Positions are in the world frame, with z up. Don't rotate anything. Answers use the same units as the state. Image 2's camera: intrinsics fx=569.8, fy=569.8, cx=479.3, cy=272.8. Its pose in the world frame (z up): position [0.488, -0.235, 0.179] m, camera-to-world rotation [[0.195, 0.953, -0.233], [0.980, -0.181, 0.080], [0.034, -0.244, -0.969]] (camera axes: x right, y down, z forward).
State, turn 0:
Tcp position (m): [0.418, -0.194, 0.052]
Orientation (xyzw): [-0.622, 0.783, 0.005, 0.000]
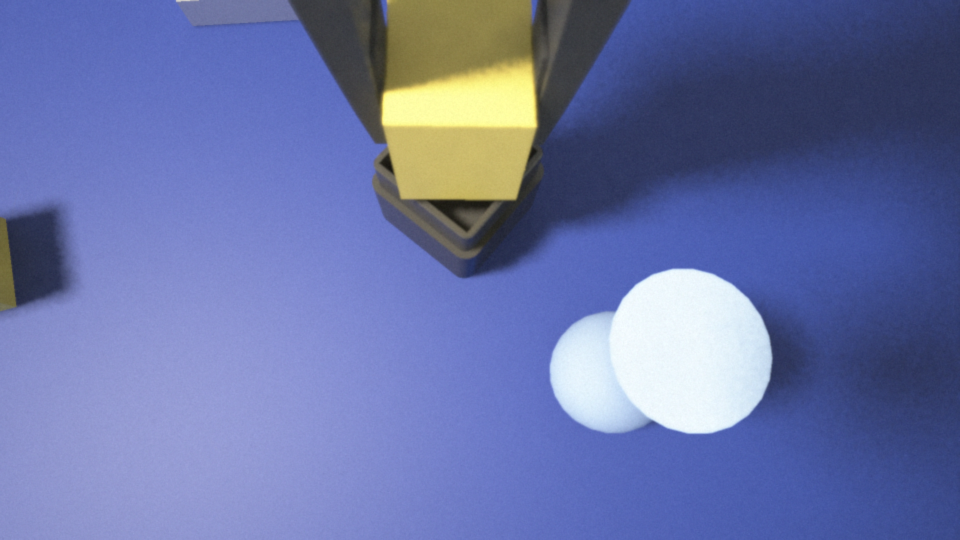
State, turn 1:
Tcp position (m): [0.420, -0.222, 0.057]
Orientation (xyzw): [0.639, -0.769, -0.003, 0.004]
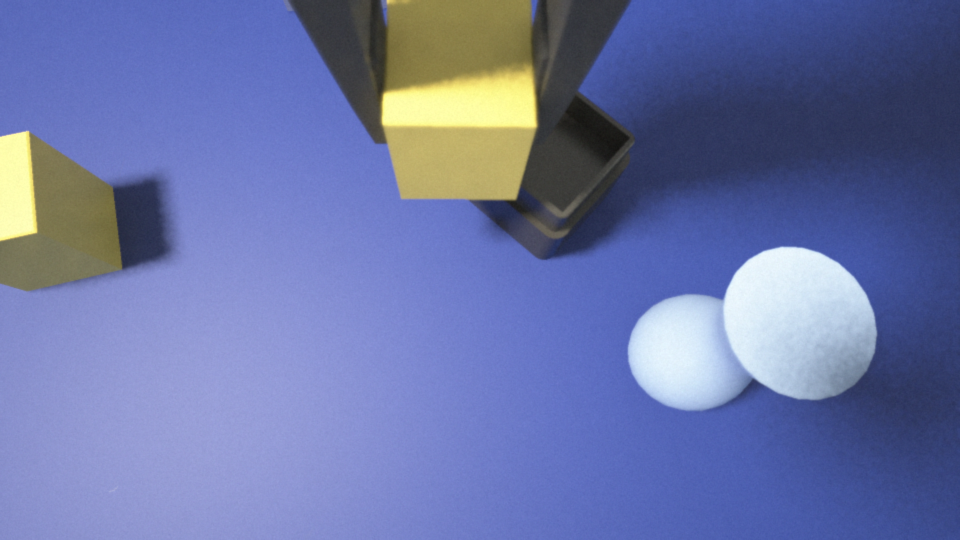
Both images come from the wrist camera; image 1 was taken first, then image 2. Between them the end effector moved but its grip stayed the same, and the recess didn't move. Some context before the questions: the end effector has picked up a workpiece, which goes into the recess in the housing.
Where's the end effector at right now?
[0.420, -0.222, 0.057]

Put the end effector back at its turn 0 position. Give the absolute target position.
[0.418, -0.194, 0.052]
